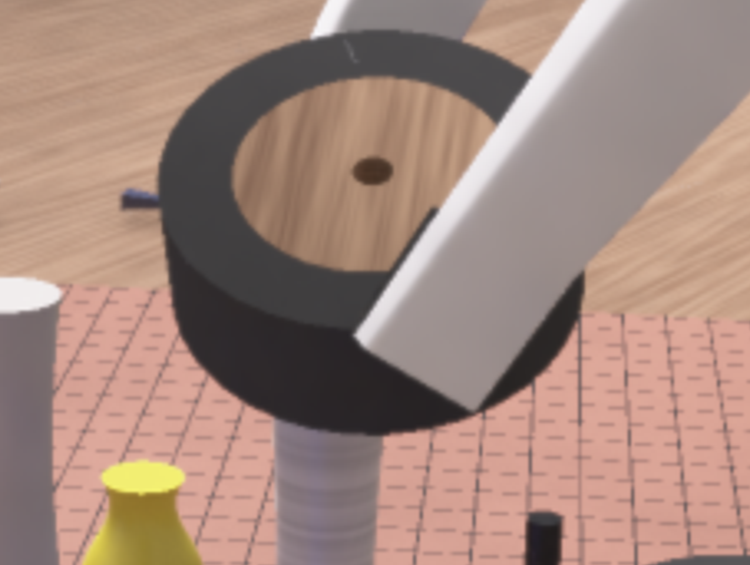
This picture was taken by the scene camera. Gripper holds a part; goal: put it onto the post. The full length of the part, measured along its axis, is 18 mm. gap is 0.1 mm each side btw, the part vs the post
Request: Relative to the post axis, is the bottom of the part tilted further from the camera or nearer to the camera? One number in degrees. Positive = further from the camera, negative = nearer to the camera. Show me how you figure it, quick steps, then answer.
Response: If it were straight, the part would be seen about 72° from end-on
It's seen about 44° from end-on
Its upper end leans 72 - 44 = 28° nearer to the camera, so its bottom points further from the camera
Final answer: 28
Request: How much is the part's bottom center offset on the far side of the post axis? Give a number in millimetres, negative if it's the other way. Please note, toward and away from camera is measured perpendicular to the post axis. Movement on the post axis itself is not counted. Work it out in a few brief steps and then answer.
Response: Bottom at [377, 283], post at [545, 517]
Gap along the axis ≈ 27.2 mm
Pushed straight on, it lands at [370, 494]
Its miss has a component of 14.5 px further from the camera
Scale that way ≈ 3.24 px/mm
Offset = 14.5 / 3.24 = 4.5 mm
Final answer: 4.5
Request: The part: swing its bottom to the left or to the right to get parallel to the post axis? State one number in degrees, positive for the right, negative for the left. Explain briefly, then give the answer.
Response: Bottom at [377, 283]
10 mm back along its center line: [375, 223]
If it were straight, that would be at [380, 202]
The difference has a component of 3.0 px to the left
At about 8.58 px/mm, that's 3.0 / 8.58 = 0.3 mm
Its upper end leans asin(0.3 / 10) = 2° that way, so its bottom points to the right
Final answer: -2
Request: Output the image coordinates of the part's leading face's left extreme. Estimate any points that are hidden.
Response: [172, 279]
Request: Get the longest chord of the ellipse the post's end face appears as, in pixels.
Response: 37 px
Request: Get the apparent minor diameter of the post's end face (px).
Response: 15 px
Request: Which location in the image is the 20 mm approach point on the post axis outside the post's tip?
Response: [554, 361]
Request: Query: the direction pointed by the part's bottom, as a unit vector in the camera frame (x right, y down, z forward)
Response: [0.03, 0.67, 0.74]
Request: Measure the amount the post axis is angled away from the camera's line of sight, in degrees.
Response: 67°
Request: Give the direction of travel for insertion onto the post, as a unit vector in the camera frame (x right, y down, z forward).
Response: [-0.03, 0.94, 0.35]
